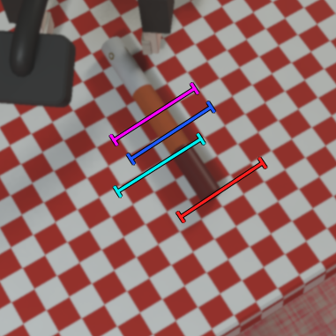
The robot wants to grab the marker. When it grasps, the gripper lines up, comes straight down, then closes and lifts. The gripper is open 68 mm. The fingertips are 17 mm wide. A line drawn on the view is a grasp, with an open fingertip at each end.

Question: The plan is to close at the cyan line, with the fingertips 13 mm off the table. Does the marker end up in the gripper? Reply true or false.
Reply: false
